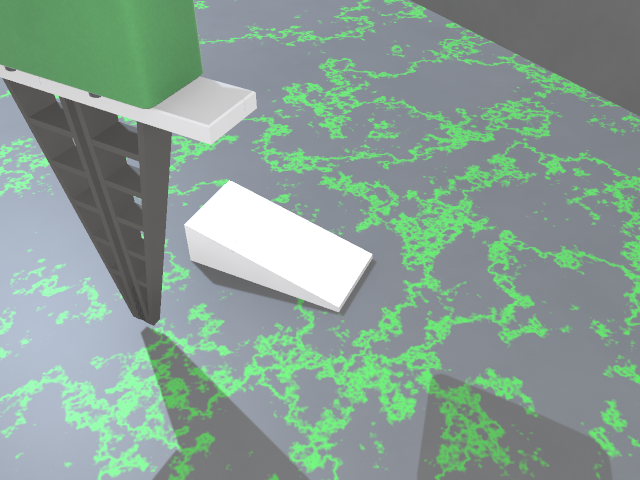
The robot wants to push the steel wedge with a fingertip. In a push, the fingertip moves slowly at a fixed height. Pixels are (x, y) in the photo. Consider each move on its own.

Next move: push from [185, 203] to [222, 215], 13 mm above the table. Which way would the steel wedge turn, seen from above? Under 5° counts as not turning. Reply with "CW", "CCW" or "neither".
neither

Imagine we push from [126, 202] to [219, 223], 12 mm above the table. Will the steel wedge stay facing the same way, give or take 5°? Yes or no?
Yes

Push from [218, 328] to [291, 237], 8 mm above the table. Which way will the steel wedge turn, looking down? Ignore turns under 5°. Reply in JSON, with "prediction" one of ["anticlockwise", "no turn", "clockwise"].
{"prediction": "anticlockwise"}
